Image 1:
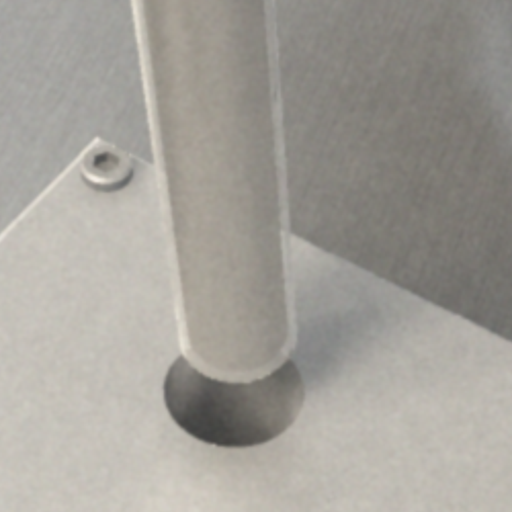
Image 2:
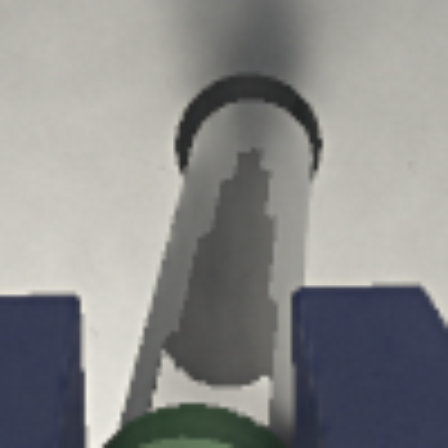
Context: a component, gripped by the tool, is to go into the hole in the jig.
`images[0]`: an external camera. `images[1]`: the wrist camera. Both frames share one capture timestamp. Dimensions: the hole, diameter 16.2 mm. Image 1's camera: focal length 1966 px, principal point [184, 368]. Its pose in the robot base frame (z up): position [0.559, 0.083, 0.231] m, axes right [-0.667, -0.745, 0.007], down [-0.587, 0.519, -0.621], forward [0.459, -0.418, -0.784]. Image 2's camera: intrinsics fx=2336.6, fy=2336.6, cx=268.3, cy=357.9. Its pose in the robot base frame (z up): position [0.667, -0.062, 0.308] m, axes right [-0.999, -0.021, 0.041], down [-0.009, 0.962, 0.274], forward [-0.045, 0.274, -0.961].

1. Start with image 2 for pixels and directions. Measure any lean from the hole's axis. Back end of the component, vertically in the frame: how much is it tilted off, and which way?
4°, down

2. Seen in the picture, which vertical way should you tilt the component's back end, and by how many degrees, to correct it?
Up, 4°

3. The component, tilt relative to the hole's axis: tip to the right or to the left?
right

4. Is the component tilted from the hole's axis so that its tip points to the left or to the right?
right
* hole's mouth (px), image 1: [233, 390]
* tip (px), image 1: [239, 341]
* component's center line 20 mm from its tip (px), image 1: [226, 217]
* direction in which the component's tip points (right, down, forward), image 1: [0.09, 0.63, 0.77]
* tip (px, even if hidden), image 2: [251, 157]
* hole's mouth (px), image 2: [248, 146]
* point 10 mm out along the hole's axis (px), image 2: [251, 164]
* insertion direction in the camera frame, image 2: [-0.04, -0.27, 0.96]
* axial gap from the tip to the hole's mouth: 8.6 mm
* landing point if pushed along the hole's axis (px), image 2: [249, 142]
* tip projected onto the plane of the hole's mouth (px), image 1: [236, 389]

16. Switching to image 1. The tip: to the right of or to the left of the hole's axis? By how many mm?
right, 0.3 mm
